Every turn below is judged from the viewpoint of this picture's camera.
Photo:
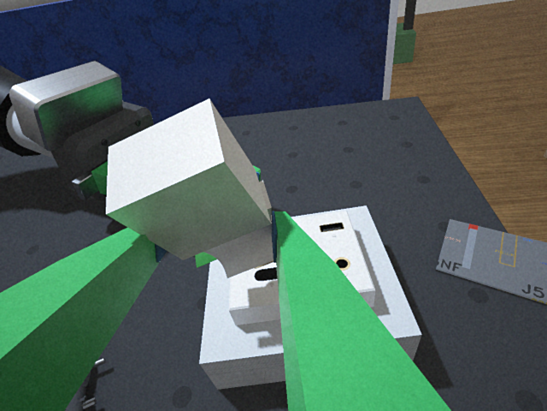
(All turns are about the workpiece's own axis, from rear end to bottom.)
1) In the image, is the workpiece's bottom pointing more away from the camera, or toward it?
Away
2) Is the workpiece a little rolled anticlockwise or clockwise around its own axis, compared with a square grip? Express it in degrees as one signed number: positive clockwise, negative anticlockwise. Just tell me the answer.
-15
